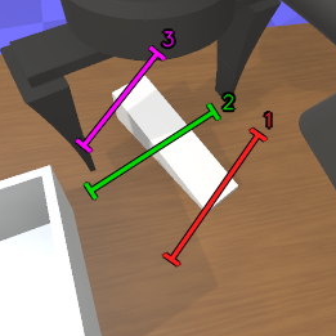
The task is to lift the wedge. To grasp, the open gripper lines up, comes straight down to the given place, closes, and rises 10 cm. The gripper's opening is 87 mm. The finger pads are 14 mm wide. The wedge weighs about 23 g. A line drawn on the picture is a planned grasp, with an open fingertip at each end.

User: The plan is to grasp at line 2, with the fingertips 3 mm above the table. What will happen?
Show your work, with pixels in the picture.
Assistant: Open fingertips: (90, 190) and (213, 111)
Way in: clear.
The fingers overlap it by 13 mm from their tips.
Width at the pads: 23 mm
Once gripped, the pads press on it head-on.
Weight: about 23 g
Center of mass: (161, 131), 5 mm horizontally from the middle of where it's gripped
The pads can hold that.
Answer: It's held firmly, and lifts cleanly.
